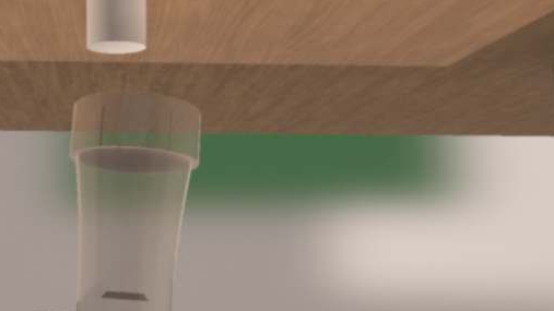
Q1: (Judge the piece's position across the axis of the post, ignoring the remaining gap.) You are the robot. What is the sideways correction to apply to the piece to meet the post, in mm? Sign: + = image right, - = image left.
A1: -3.4 mm
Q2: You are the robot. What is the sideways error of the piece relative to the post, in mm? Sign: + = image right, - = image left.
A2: +3.4 mm
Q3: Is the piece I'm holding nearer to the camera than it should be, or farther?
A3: It's nearer than it should be.
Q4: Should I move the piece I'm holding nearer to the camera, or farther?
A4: I should move it farther.
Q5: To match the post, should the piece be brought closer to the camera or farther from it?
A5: Farther
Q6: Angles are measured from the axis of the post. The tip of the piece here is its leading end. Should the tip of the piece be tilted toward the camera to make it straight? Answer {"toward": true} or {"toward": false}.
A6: {"toward": true}
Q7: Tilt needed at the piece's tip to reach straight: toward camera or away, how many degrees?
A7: Toward, 10°
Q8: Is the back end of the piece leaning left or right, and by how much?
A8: Left, 4°
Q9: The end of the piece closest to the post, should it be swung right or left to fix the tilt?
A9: It should be swung left.
